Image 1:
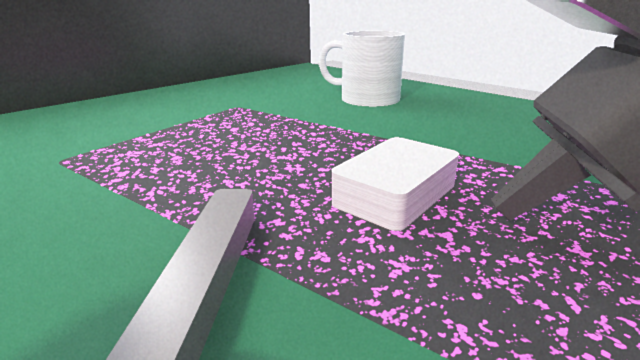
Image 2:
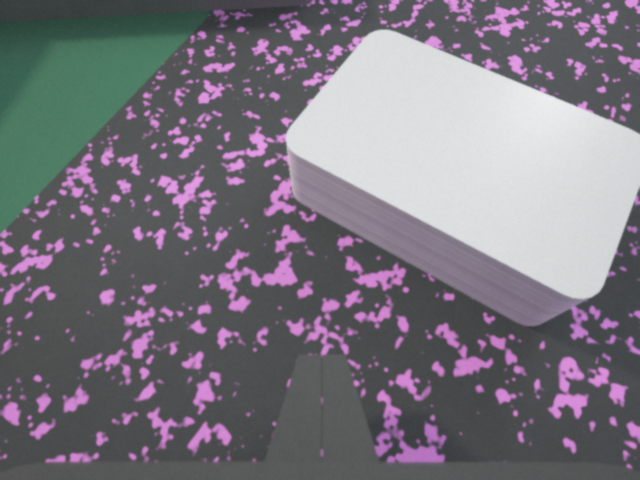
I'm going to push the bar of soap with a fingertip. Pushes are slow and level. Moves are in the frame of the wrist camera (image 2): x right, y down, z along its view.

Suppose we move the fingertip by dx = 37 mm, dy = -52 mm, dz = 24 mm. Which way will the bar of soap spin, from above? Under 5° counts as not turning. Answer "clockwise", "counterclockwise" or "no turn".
no turn

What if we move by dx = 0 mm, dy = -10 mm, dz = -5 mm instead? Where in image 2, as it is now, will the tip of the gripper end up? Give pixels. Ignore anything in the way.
[322, 343]

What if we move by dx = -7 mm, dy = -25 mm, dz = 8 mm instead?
[295, 276]

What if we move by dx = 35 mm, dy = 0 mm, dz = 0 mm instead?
[457, 377]
